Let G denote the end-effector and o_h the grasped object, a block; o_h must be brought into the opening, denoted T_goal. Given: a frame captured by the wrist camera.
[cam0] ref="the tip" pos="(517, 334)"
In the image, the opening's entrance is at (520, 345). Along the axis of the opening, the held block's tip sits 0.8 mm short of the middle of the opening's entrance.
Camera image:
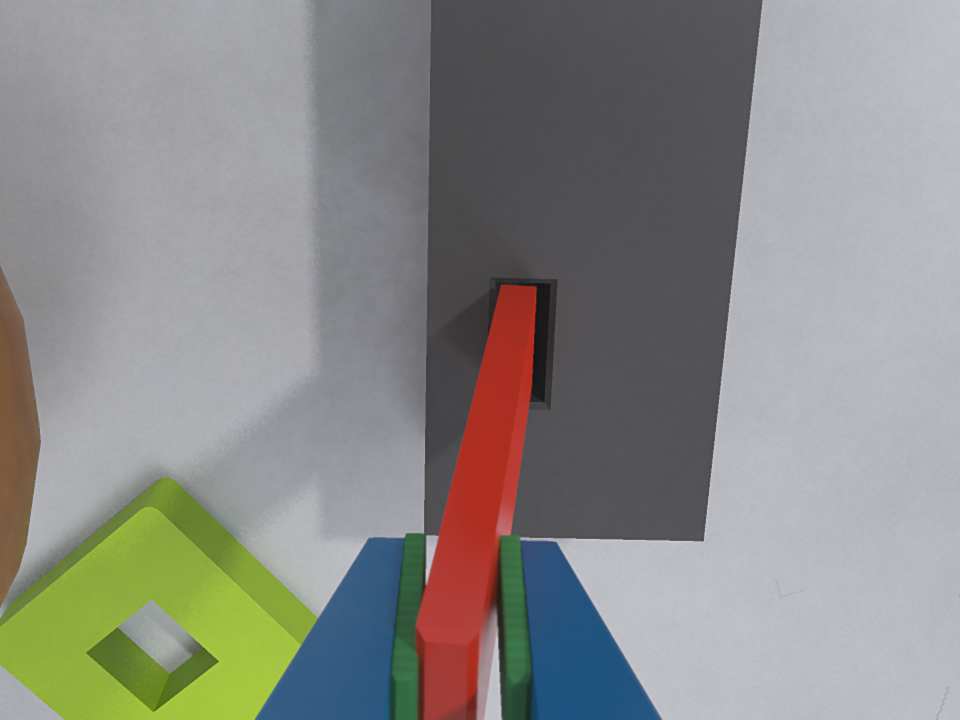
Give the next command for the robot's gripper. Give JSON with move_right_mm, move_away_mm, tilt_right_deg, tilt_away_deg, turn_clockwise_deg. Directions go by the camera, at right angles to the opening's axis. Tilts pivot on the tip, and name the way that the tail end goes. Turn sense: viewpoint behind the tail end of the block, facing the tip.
{"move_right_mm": 0.3, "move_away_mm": 2.0, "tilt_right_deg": 7, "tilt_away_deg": -3, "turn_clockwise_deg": 0}
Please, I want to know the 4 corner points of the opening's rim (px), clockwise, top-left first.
(495, 283), (551, 285), (544, 404), (491, 403)
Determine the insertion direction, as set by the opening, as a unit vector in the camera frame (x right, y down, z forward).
[-0.01, -0.34, 0.94]
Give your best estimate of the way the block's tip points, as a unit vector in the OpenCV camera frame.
[0.10, -0.40, 0.91]
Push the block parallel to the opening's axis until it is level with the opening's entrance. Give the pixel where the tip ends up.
(517, 332)
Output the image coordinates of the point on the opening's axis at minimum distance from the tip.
(521, 347)
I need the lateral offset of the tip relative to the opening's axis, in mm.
2.0 mm
